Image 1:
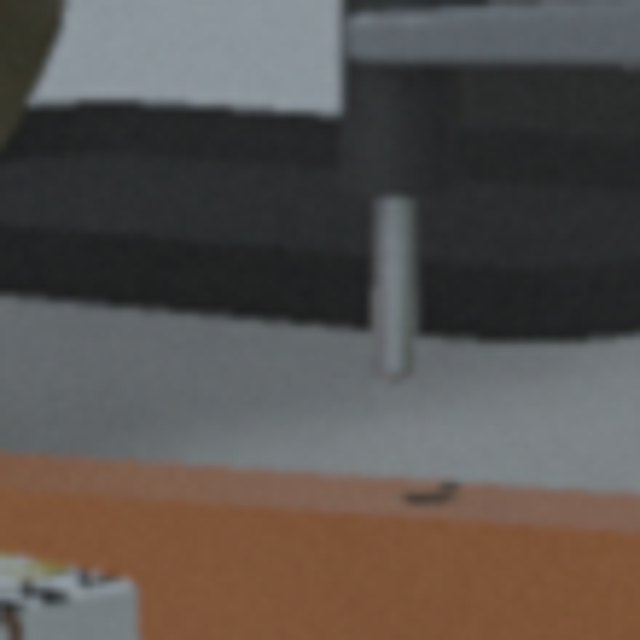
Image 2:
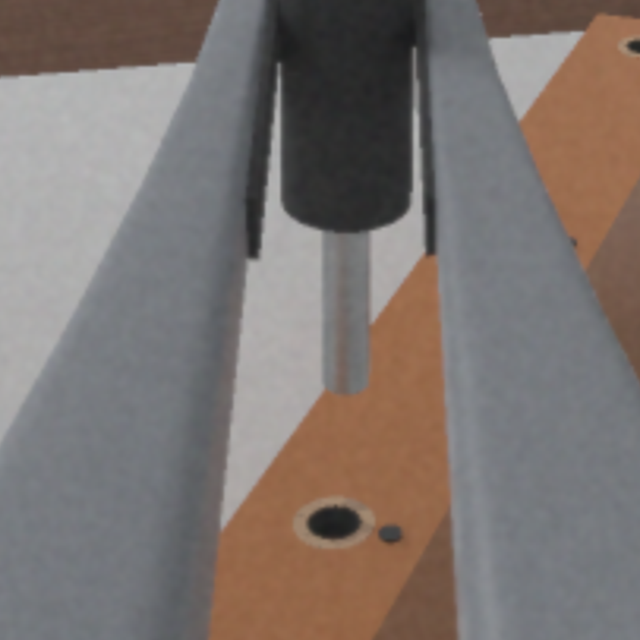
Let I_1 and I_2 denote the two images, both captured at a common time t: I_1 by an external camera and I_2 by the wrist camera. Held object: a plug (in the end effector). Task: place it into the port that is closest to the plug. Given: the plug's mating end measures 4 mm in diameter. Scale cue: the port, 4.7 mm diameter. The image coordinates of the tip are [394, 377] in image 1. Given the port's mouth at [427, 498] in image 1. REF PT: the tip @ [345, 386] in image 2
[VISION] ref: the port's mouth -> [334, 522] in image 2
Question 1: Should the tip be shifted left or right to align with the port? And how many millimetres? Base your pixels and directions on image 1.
Right, 3 mm
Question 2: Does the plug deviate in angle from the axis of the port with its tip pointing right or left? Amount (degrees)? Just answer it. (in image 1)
Left, 1°
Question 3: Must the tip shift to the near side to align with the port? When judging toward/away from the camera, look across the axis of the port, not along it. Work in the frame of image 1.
Yes
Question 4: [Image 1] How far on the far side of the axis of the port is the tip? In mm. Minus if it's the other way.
1
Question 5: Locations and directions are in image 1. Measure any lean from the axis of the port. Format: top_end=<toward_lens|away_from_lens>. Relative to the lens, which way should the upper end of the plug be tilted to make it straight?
top_end=toward_lens
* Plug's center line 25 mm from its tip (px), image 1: [396, 116]
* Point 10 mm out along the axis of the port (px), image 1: [426, 395]
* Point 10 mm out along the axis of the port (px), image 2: [330, 423]
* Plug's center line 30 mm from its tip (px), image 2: [347, 65]
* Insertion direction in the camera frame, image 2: [0.02, 0.93, 0.37]
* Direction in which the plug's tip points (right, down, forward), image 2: [-0.01, 0.92, 0.39]
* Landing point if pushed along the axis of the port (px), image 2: [349, 500]
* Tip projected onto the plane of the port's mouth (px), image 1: [395, 496]
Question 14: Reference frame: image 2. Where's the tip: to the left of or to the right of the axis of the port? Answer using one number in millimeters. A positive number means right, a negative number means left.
1
